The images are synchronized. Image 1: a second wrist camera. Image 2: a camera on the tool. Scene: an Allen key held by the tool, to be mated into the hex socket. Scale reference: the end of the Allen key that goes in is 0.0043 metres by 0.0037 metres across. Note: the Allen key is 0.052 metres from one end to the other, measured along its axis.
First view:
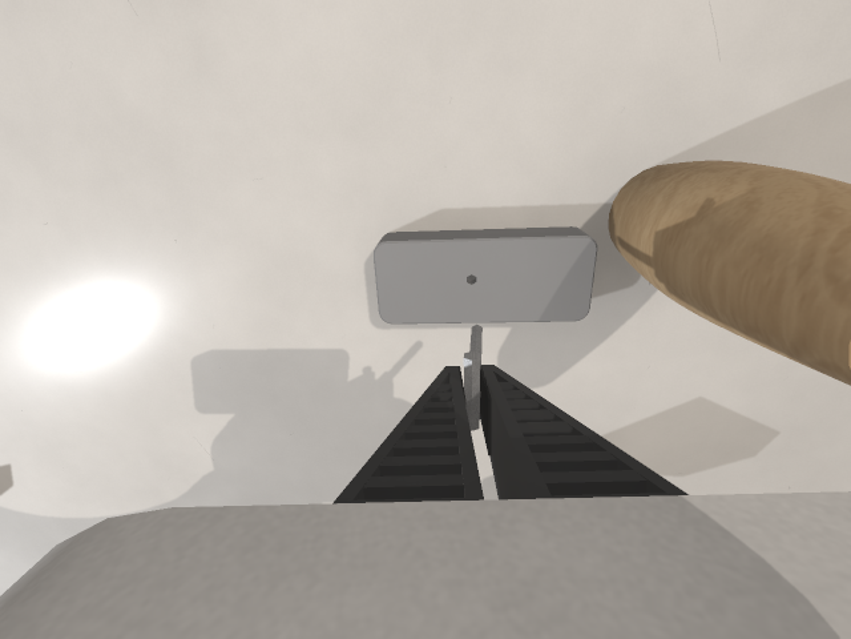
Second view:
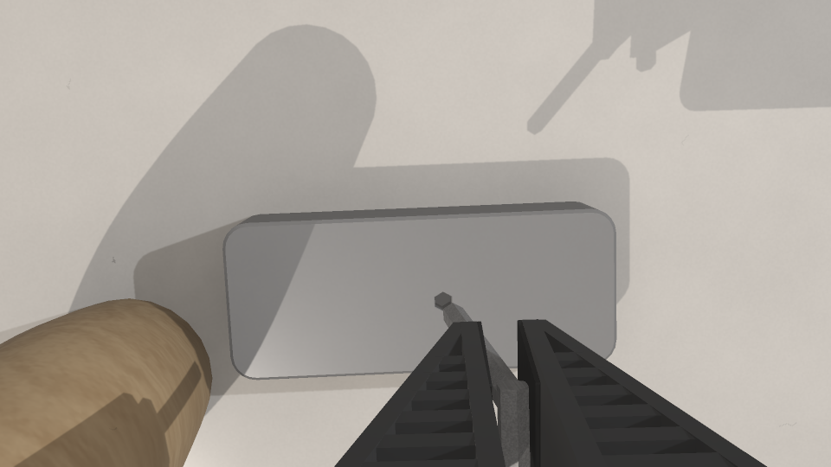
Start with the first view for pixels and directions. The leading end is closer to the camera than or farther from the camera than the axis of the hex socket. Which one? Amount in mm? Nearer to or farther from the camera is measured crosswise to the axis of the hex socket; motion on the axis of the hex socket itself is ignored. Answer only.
farther, 6.1 mm
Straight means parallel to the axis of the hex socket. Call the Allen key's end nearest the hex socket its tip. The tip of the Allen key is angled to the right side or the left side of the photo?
It is angled to the right side.
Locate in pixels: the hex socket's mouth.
[471, 279]
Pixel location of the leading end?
[477, 329]
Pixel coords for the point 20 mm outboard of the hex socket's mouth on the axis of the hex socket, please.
[474, 296]
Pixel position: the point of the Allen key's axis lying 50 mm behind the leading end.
[471, 419]
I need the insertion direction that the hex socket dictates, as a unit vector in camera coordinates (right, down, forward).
[0.06, -0.40, 0.91]
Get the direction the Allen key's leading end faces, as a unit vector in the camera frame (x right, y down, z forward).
[0.14, -0.41, 0.90]
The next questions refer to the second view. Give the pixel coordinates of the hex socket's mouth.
[443, 301]
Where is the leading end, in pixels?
[452, 313]
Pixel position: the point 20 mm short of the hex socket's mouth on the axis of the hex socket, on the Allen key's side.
[449, 322]
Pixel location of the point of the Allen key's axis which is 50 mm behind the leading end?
[513, 401]
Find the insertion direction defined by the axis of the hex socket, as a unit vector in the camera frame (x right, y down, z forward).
[-0.03, -0.14, 0.99]
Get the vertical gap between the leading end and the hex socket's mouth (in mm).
36.8 mm
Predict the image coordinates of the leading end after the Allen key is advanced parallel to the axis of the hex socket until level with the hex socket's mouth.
[441, 276]
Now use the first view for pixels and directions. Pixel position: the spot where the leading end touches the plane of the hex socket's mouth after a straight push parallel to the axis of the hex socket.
[472, 293]
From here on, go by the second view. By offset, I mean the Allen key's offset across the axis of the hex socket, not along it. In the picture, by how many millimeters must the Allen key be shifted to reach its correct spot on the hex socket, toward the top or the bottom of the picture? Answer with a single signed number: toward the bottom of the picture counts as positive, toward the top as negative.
+6.1 mm
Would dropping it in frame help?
Yes
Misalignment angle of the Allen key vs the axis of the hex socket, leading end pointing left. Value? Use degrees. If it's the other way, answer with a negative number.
5
